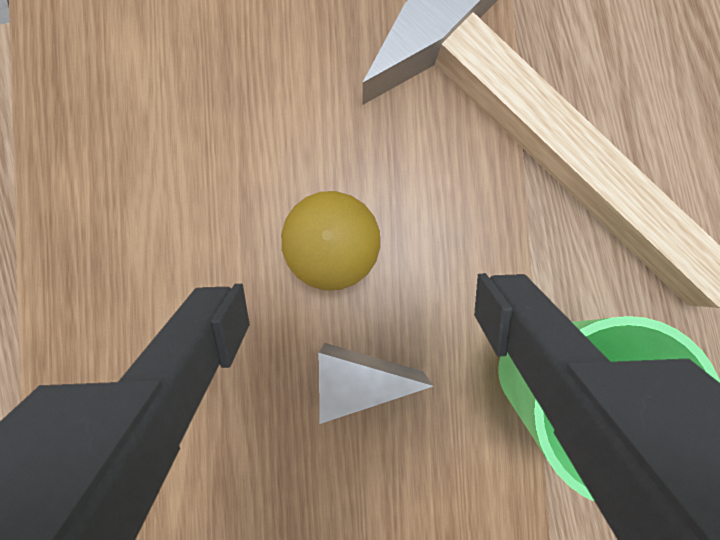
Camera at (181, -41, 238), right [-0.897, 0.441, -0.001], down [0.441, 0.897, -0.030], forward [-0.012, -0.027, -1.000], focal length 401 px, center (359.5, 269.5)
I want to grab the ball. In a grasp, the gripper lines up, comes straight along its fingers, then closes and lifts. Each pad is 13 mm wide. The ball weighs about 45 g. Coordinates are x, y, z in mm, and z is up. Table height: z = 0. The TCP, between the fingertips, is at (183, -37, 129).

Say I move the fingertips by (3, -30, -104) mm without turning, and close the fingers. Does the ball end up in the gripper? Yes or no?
Yes

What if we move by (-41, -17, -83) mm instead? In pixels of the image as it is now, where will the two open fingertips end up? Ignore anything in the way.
(356, 226) and (485, 220)

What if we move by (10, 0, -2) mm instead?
(215, 320) and (439, 310)

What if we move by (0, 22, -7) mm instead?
(287, 372) and (502, 363)

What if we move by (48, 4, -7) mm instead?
(111, 390) and (326, 381)

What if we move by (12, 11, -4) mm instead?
(230, 357) and (451, 348)

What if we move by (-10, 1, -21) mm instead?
(295, 289) and (487, 281)

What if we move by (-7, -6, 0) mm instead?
(262, 273) and (490, 264)

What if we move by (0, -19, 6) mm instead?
(208, 239) and (449, 229)
